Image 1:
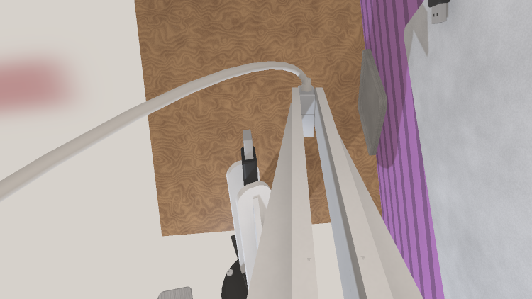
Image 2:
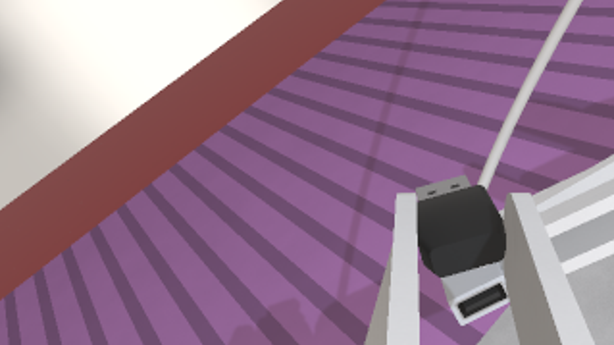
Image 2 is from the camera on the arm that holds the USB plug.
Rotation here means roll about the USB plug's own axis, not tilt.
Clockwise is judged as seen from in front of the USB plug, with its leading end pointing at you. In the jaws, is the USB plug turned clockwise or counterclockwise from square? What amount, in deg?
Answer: 14° clockwise
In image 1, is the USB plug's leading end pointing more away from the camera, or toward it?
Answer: Toward
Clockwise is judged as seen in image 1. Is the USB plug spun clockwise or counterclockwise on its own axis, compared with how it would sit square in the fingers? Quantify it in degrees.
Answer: 14° clockwise
